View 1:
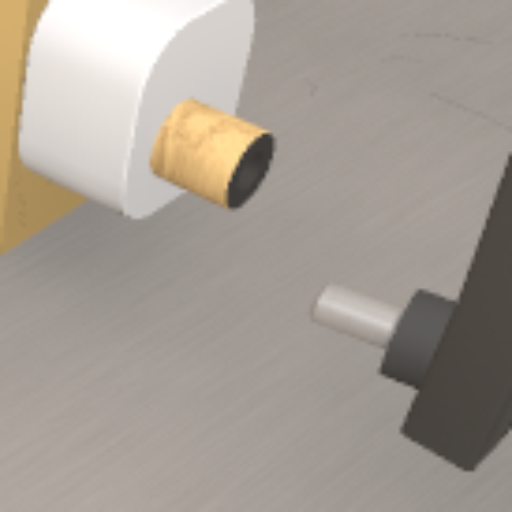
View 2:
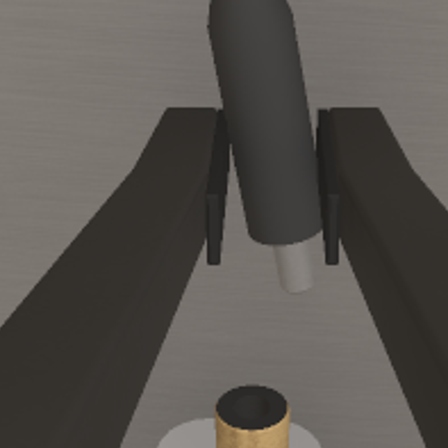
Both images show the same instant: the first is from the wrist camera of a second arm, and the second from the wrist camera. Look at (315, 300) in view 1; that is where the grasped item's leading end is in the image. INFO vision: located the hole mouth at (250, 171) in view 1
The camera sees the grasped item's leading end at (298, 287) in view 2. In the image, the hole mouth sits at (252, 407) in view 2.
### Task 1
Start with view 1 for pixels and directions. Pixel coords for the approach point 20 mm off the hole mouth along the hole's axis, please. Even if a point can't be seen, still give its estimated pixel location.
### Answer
(387, 232)
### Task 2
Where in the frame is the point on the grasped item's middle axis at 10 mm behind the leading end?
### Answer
(392, 328)
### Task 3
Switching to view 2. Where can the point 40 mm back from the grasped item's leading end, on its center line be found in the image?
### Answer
(253, 40)
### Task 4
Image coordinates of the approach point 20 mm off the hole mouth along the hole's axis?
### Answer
(250, 300)
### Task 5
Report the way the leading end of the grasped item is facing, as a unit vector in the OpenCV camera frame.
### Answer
[0.16, 0.92, 0.34]
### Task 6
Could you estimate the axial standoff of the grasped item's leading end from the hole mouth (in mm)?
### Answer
16.5 mm
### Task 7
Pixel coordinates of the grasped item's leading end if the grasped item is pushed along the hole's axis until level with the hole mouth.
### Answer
(297, 372)
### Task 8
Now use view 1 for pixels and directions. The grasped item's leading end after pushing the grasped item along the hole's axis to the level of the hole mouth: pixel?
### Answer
(207, 247)
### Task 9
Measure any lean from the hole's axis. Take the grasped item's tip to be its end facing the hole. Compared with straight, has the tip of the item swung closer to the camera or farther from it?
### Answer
closer
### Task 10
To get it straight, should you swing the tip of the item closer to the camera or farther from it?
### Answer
farther
